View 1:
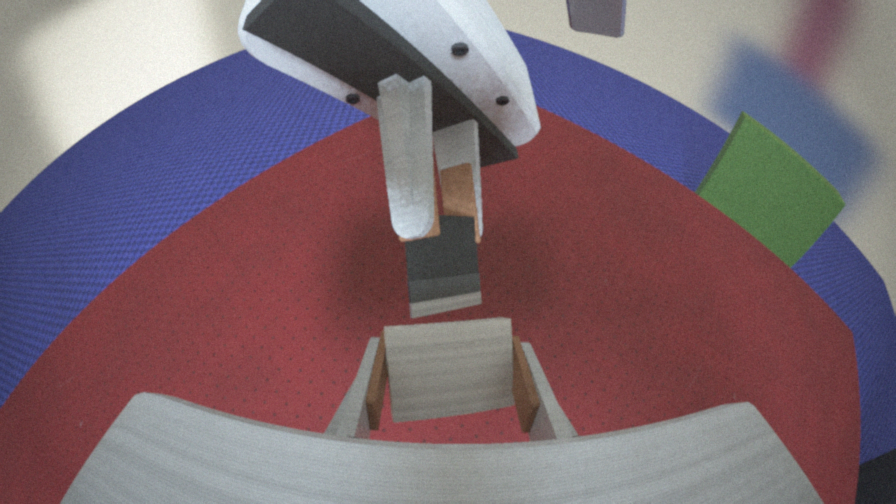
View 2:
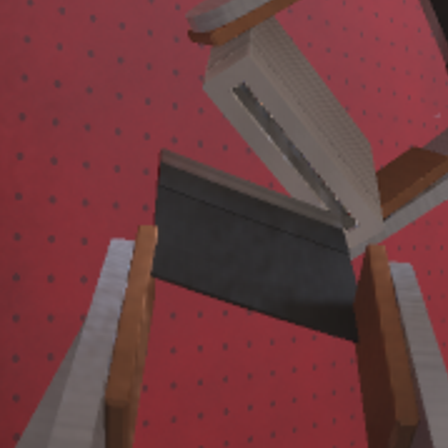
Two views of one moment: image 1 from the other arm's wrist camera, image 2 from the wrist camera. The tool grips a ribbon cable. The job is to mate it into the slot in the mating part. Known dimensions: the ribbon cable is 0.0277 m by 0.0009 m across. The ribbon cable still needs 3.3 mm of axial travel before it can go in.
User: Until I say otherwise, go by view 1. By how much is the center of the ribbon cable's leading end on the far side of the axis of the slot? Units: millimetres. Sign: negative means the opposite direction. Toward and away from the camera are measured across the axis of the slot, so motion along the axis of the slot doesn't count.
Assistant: 6.7
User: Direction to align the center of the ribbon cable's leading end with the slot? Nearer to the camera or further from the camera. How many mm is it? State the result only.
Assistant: nearer, 6.7 mm
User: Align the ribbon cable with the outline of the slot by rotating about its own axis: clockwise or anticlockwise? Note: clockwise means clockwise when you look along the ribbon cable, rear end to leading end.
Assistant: clockwise
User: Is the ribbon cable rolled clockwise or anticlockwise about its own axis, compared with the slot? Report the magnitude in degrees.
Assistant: anticlockwise, 28°
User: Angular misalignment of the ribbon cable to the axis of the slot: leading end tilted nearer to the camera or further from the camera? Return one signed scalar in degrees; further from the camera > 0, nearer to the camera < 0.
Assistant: 6
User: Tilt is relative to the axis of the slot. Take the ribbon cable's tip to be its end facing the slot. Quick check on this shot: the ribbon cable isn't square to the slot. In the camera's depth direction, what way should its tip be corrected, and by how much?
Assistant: Toward the camera, 6°
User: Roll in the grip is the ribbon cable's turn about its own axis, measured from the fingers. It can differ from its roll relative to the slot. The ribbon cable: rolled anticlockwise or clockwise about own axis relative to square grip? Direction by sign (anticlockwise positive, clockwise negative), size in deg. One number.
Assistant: -19
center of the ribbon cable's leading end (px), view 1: (449, 310)
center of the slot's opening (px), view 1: (447, 323)
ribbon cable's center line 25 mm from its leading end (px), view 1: (442, 226)
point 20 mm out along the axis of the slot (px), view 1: (443, 252)
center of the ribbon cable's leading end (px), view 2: (251, 185)
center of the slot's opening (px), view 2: (297, 161)
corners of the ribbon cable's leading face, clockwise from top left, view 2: (163, 148), (337, 213), (334, 218), (161, 153)
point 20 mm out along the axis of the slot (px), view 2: (297, 244)
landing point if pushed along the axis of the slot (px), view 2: (252, 172)
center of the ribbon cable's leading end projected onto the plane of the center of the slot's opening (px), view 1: (449, 321)
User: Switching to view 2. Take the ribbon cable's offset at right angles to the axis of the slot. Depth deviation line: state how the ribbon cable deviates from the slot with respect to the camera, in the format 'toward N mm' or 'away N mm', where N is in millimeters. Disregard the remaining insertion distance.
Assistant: away 2.2 mm
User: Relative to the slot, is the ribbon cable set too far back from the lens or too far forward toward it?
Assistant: Too far back from the lens, 2.2 mm.
